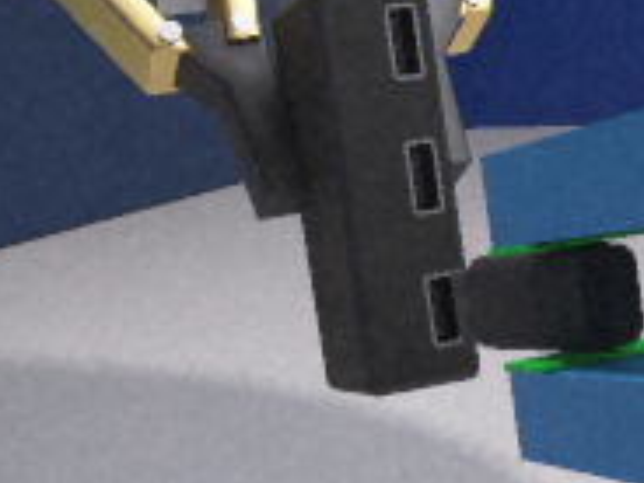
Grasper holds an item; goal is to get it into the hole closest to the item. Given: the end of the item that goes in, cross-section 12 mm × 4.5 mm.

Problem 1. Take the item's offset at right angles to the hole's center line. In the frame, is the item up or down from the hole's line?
It's up from the line in the frame.
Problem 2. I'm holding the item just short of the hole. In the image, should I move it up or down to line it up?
down
